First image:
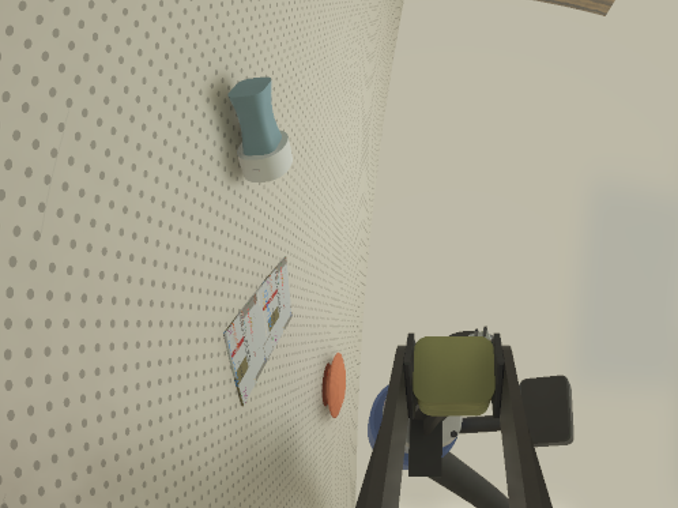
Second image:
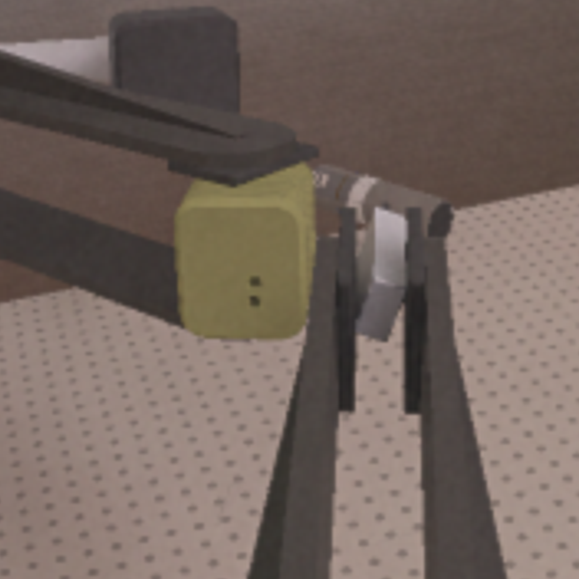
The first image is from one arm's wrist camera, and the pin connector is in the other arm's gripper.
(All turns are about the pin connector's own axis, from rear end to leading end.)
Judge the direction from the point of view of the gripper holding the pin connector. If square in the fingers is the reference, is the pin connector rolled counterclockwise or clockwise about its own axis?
clockwise
